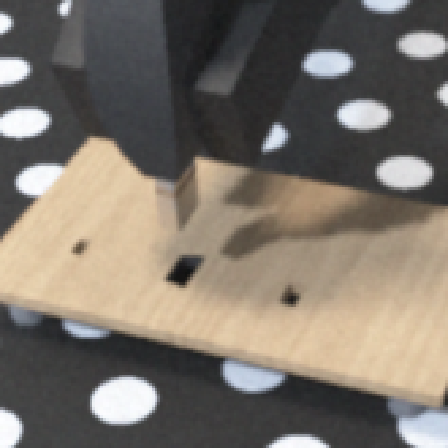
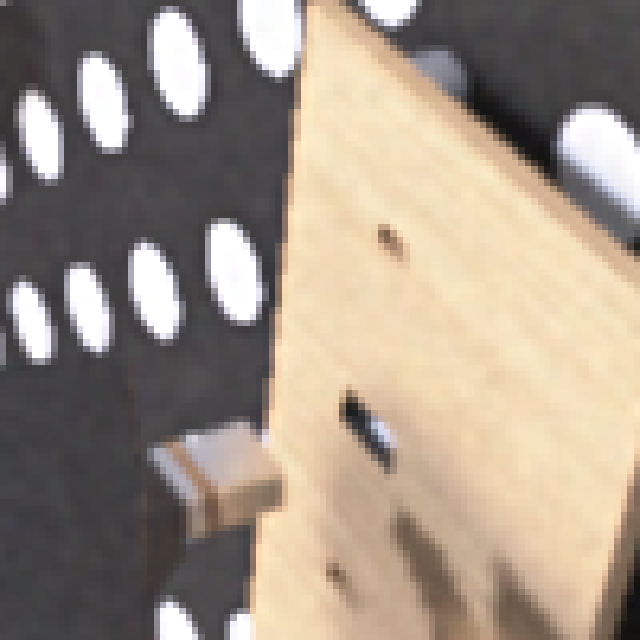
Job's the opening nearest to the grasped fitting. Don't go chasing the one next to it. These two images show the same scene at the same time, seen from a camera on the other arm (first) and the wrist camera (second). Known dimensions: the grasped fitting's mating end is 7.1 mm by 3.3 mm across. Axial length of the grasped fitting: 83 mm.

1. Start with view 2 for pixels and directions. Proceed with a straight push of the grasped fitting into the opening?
Yes. It's lined up and straight, so slide it straight in.
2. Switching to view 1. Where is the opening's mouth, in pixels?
[184, 269]
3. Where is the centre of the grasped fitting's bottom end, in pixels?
[178, 217]
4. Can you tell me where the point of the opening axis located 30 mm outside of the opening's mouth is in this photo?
[163, 62]
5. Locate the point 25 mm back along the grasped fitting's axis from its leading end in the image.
[160, 33]
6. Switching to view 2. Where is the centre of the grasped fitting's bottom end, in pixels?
[262, 462]
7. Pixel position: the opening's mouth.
[366, 428]
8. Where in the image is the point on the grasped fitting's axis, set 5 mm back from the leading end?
[198, 482]
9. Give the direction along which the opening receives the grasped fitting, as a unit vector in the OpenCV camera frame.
[0.90, -0.29, 0.32]
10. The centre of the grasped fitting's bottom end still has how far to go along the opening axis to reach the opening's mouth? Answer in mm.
8.5 mm
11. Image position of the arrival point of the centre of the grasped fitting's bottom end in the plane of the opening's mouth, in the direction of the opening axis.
[366, 428]
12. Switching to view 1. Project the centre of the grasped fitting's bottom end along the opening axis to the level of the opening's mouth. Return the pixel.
[184, 269]
